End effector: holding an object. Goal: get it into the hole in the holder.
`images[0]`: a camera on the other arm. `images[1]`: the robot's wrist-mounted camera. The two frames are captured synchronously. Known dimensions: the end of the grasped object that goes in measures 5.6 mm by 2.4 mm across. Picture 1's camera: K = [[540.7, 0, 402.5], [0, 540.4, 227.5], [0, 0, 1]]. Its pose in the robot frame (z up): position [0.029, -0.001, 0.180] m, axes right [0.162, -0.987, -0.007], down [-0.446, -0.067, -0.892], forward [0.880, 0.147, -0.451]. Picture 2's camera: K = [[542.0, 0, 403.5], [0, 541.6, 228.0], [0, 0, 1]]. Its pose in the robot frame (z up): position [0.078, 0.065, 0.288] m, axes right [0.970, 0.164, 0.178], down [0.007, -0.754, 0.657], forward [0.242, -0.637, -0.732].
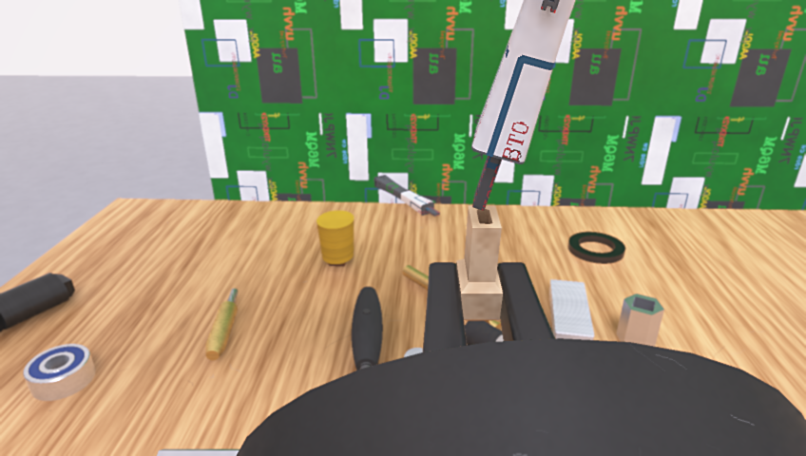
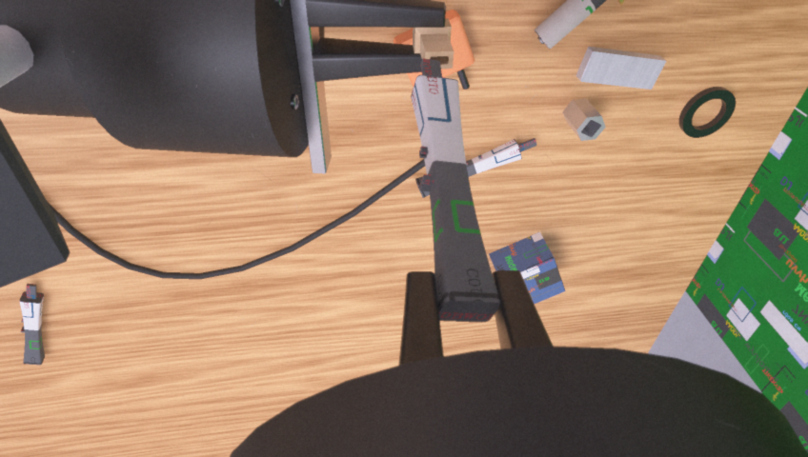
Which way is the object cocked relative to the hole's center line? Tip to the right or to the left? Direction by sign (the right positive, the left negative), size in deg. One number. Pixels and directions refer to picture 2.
5
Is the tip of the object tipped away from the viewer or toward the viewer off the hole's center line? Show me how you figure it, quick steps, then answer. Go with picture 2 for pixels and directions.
If it were straight, the object would be seen about 26° from end-on
It's seen about 38° from end-on
Its rear end leans 38 - 26 = 12° away from the viewer, so its tip points toward the viewer
Final answer: Toward
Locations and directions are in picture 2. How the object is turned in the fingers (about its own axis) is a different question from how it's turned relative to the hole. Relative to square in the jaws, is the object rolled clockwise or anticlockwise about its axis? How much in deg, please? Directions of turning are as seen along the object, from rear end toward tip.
Clockwise, 12 deg
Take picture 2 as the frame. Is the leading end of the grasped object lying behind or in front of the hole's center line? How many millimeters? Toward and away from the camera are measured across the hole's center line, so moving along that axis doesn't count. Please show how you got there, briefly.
Picture 2: tip at (430, 62), hole at (439, 60)
Picture 1: tip at (479, 202), hole at (484, 216)
Let g be the gap along the axis, d the offset away from picture 2's camera, and s the offset to the right in picture 2
s ≈ -2.8 mm
In picture 2 it looks -0.3 mm out along the axis: 0.45 g + 0.89 d + 0.02 s = -0.3
In picture 1 it looks 2.5 mm out along the axis: 0.86 g + 0.24 d + 0.44 s = 2.5
Solving: g = 5.1 mm, d = -2.9 mm
Final answer: In front, 2.9 mm
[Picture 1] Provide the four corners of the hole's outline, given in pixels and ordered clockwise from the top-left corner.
(476, 209), (489, 209), (493, 223), (479, 223)
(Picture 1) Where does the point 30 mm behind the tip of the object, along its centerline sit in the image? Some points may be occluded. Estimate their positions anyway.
(532, 45)
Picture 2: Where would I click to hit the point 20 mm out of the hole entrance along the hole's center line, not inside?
(449, 91)
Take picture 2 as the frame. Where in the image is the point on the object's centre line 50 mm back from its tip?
(449, 192)
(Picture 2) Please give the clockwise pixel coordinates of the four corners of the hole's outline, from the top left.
(430, 56), (448, 56), (448, 64), (429, 64)
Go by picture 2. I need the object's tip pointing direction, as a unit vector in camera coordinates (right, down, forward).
[-0.07, -0.81, 0.58]
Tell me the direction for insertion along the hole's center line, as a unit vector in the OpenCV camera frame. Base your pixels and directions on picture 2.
[-0.09, -0.67, 0.74]
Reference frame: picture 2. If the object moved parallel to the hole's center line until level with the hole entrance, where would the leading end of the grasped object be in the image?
(428, 55)
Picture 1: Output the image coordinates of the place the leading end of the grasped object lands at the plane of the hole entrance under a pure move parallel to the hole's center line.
(477, 225)
